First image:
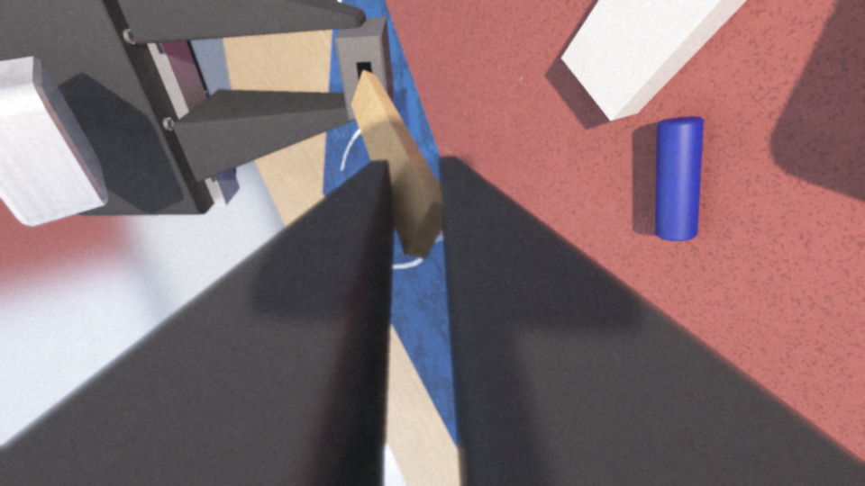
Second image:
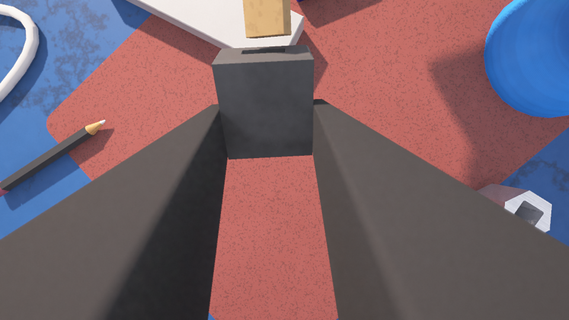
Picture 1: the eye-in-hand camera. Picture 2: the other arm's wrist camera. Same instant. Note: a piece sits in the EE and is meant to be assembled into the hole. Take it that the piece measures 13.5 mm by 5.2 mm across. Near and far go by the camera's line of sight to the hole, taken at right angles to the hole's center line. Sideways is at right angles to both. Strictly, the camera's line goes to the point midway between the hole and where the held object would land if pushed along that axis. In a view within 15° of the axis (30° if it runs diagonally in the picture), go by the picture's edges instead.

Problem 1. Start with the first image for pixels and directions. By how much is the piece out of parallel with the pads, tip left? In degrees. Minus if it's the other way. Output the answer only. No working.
14
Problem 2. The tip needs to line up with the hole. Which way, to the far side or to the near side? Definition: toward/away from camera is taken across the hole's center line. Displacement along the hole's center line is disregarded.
Near side
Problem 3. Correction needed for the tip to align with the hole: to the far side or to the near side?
Near side
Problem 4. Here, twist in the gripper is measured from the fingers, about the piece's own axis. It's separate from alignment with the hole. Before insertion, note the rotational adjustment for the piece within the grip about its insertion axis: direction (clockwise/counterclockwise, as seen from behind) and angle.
Counterclockwise, 28°
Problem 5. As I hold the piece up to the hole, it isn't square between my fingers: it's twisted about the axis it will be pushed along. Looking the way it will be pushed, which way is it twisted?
Clockwise
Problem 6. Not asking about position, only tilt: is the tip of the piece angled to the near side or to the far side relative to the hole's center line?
Far side
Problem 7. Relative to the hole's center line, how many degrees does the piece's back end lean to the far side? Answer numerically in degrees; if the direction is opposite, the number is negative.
-6
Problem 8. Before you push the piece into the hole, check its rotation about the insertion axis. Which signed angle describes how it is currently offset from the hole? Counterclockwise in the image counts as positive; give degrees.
-28°
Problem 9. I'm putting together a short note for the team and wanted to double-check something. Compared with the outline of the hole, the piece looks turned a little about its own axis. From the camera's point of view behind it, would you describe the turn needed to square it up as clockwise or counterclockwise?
Counterclockwise
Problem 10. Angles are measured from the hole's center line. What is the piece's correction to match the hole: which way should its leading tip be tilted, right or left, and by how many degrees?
Right, 12 degrees
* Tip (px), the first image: (363, 90)
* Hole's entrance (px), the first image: (366, 81)
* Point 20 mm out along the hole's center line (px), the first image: (360, 100)
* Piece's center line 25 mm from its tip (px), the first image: (374, 114)
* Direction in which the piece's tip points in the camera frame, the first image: [-0.26, -0.58, 0.77]
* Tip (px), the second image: (268, 36)
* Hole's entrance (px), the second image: (263, 51)
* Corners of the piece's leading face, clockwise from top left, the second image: (245, 38), (284, 34), (292, 35), (254, 38)
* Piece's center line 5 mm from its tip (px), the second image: (267, 18)
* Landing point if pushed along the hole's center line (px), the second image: (269, 51)
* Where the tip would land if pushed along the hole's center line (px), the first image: (364, 86)
